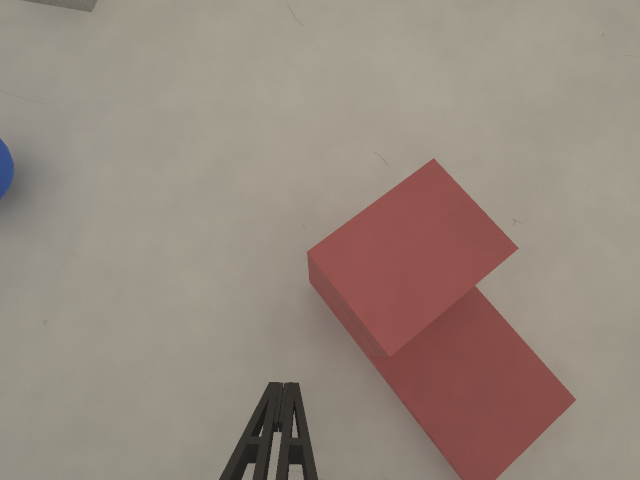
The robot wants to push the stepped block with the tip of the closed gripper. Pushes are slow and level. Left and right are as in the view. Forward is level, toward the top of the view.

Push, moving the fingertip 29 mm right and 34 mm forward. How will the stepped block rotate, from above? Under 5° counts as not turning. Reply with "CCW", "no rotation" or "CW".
CW

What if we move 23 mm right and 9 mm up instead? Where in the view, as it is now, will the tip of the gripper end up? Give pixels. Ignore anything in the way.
[346, 389]

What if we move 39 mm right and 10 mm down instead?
[384, 384]

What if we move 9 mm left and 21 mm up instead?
[252, 392]
